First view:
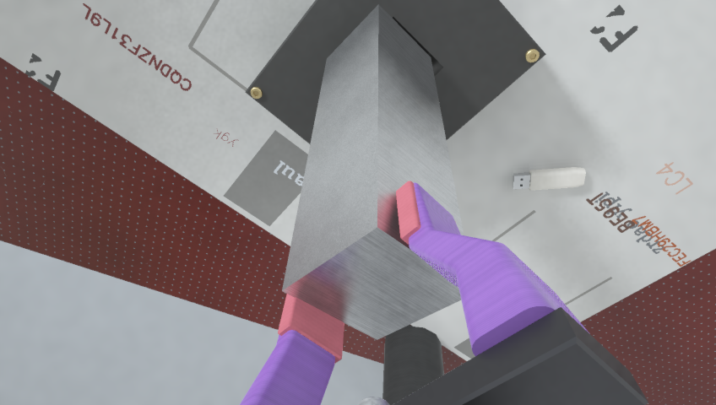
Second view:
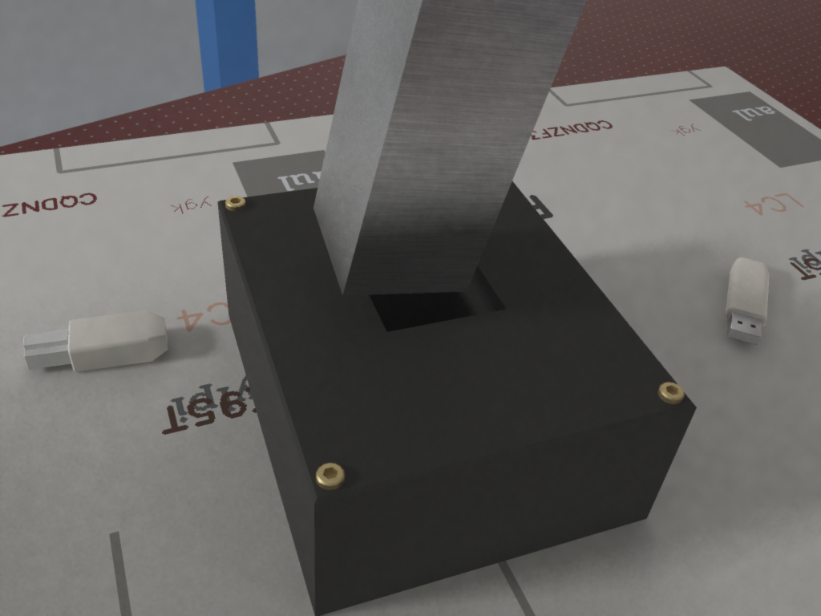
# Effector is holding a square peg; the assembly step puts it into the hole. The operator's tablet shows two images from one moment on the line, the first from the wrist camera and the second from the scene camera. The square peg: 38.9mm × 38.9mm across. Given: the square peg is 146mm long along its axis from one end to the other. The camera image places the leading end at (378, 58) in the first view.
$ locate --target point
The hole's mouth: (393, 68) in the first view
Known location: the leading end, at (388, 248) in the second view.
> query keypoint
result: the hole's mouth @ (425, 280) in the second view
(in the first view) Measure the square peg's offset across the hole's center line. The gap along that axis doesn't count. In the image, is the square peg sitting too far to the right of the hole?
No

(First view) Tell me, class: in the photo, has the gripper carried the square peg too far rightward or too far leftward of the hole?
It has carried it too far leftward.

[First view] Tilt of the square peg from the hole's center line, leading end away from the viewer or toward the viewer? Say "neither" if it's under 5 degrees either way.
toward

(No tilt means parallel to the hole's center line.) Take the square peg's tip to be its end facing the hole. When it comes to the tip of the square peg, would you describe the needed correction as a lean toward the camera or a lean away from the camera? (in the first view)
Away

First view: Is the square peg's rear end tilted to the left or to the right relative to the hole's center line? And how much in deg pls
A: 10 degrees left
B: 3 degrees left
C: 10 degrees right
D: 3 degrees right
D

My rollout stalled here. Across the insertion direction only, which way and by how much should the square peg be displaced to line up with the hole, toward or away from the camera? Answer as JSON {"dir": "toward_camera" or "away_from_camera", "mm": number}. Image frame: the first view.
{"dir": "away_from_camera", "mm": 9}

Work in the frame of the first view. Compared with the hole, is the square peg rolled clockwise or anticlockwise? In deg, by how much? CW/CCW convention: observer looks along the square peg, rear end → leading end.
clockwise, 2 degrees

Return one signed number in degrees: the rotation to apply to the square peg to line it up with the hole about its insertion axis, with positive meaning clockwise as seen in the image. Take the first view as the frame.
-2

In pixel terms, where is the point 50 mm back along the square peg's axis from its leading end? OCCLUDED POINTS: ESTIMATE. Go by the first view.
(378, 109)

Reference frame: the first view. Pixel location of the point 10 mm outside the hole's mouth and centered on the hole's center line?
(393, 74)

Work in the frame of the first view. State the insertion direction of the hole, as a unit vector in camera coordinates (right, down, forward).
[0.08, -0.56, 0.83]

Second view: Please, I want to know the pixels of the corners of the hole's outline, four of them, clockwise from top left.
(348, 253), (458, 236), (506, 309), (387, 332)

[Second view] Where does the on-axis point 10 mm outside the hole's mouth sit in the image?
(428, 255)

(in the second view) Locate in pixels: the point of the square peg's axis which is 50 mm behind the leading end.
(431, 107)

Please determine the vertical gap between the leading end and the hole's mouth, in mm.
14 mm

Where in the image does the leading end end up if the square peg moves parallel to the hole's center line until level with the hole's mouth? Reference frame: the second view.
(386, 284)

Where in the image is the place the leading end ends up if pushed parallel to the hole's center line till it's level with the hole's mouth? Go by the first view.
(379, 51)

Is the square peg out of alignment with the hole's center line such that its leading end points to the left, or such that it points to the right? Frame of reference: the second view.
left

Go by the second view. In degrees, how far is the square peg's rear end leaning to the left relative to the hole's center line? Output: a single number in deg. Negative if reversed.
-10
